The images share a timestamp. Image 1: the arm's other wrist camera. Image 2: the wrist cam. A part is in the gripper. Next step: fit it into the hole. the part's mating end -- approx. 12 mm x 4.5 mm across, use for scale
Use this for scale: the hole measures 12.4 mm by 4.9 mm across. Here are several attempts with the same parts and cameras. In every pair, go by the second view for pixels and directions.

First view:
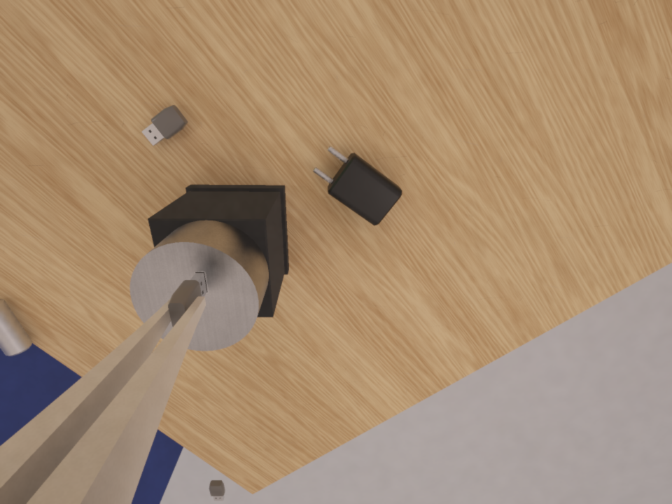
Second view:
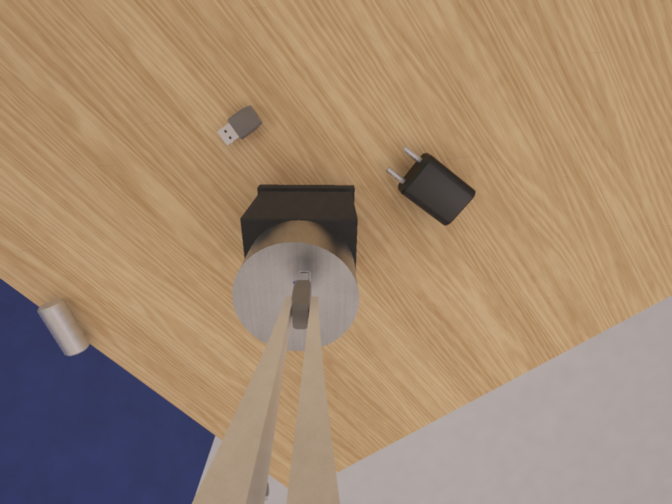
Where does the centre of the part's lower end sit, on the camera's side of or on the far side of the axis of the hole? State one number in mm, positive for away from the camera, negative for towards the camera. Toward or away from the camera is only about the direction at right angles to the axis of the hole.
0.0

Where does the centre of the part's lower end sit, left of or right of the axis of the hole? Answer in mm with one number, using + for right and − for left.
0.0

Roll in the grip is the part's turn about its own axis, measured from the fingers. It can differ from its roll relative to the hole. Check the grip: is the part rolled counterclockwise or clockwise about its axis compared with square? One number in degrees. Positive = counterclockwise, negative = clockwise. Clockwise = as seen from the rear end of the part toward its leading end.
0

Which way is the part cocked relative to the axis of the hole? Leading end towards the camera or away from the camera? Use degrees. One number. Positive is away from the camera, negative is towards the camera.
0

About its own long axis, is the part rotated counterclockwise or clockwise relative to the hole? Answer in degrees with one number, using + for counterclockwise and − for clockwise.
0

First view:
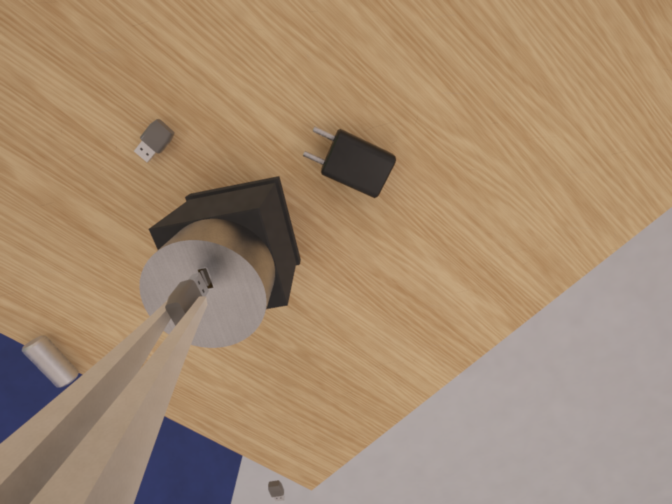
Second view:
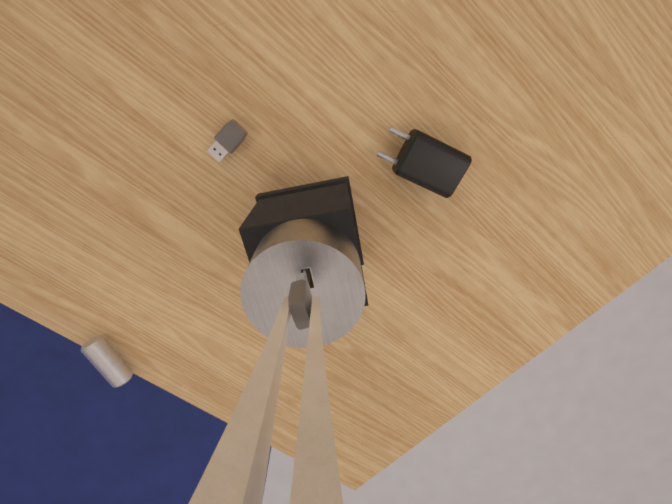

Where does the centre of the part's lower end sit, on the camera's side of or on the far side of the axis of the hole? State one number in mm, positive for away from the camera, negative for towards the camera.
1.0

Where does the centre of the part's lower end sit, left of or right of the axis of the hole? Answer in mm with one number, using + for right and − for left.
-1.6

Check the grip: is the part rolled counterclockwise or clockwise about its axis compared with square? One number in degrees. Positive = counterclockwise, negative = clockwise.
17

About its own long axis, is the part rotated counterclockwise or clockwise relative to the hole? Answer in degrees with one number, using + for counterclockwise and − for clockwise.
5

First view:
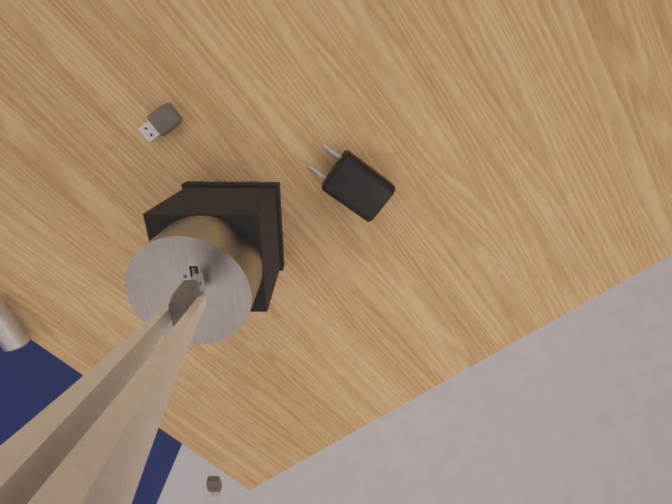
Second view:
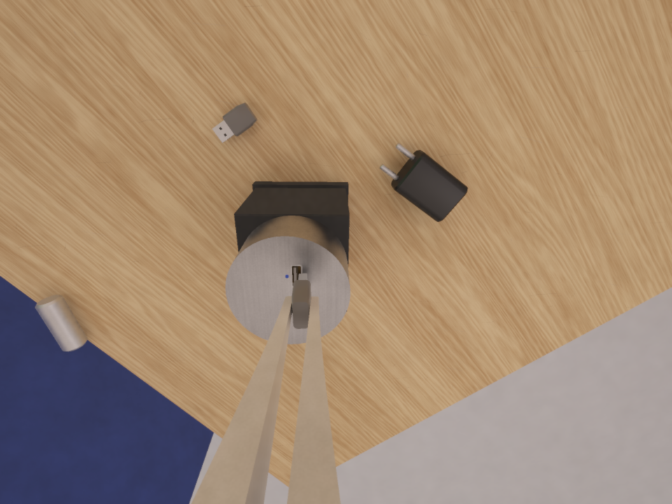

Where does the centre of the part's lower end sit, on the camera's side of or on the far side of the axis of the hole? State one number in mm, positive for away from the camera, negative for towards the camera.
1.2

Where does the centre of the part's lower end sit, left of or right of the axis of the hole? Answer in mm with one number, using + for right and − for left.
4.2

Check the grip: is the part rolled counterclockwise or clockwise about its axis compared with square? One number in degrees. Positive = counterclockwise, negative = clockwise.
1

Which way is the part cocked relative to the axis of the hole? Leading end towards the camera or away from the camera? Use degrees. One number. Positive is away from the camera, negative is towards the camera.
2

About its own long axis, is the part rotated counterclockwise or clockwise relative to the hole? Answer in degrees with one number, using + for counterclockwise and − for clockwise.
1

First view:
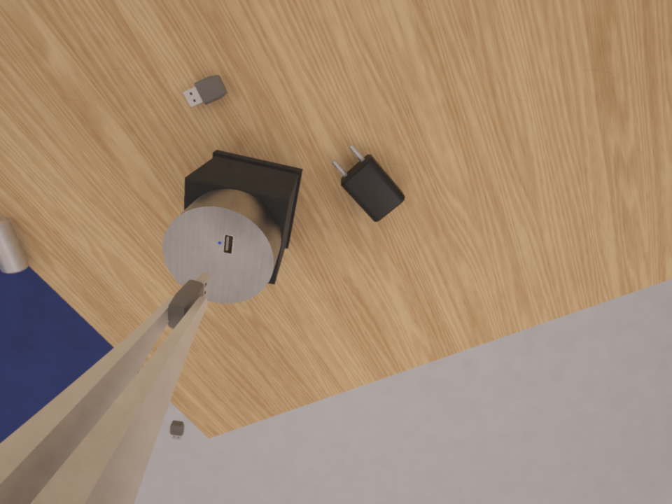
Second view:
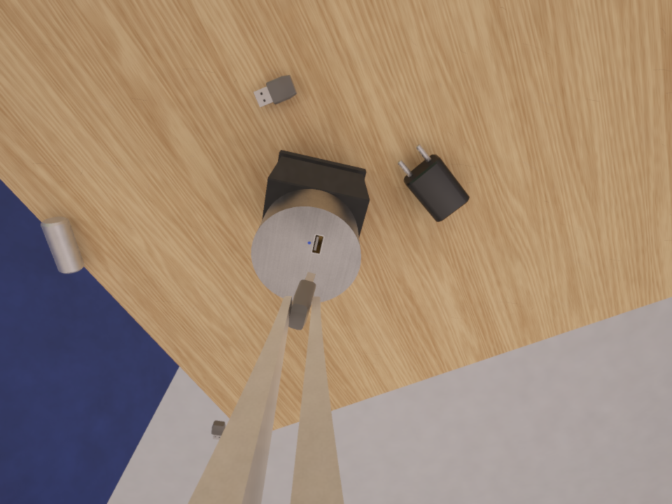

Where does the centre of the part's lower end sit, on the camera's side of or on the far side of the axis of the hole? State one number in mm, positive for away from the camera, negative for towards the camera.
5.1

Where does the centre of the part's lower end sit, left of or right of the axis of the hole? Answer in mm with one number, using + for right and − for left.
-2.3

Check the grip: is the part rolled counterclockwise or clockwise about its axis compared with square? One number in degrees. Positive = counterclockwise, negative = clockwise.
-14

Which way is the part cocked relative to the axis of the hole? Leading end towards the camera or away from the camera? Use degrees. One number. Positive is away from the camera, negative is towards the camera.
1

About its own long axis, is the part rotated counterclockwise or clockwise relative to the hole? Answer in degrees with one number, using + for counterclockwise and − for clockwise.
-1

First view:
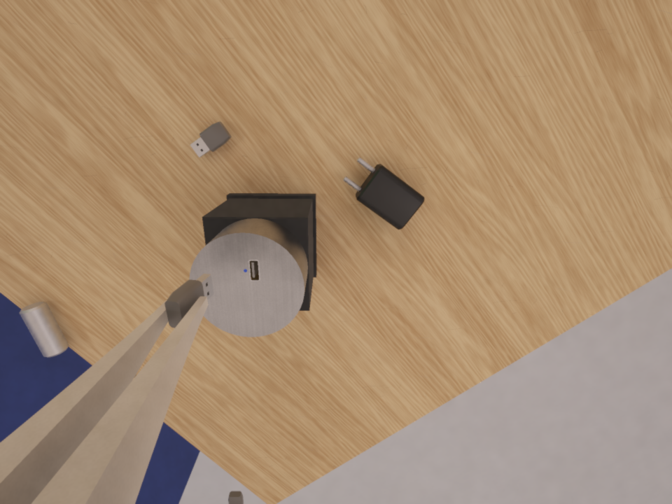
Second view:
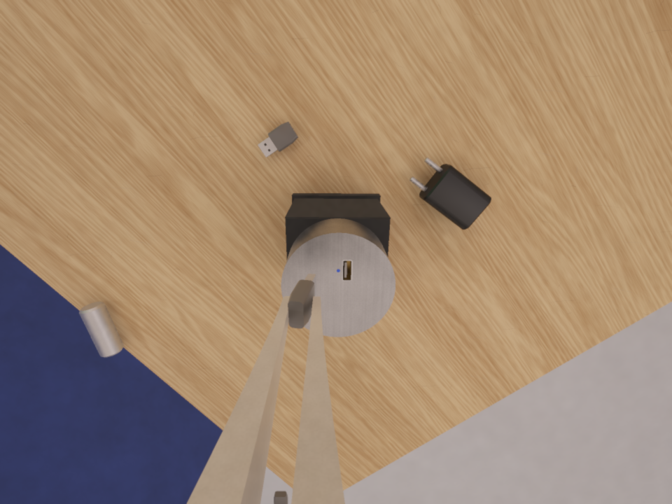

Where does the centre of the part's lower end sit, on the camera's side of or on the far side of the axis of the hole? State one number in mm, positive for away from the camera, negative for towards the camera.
-1.4

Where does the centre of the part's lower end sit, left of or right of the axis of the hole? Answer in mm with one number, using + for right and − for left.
-19.7

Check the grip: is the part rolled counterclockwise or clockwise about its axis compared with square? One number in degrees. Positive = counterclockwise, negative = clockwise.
0

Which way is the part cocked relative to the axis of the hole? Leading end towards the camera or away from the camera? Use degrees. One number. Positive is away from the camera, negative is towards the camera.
-3

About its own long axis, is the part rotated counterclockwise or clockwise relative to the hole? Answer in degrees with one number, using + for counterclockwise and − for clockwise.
0

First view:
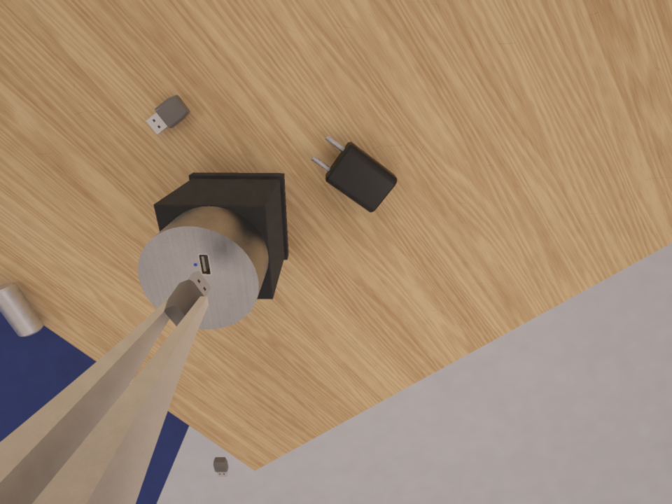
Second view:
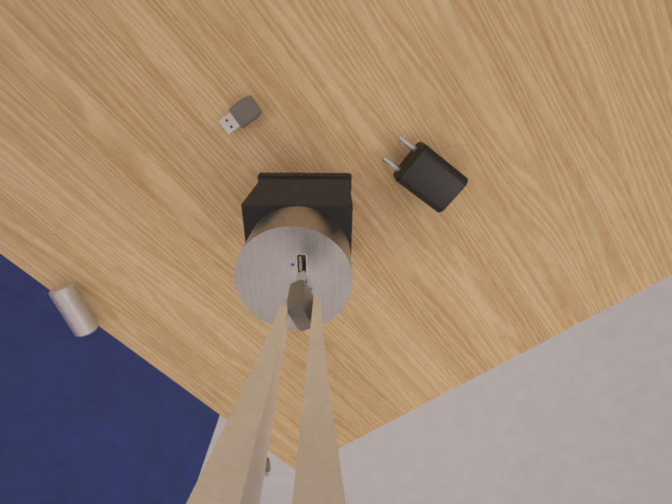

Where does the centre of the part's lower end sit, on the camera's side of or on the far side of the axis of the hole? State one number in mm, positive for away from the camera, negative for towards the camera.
1.0

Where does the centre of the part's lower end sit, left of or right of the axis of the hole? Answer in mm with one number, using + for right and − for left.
3.4

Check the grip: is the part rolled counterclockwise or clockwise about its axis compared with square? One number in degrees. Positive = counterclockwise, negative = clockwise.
24

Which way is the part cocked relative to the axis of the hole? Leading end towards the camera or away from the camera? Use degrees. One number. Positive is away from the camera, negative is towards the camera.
-3

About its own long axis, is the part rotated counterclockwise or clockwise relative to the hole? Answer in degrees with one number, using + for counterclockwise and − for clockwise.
24
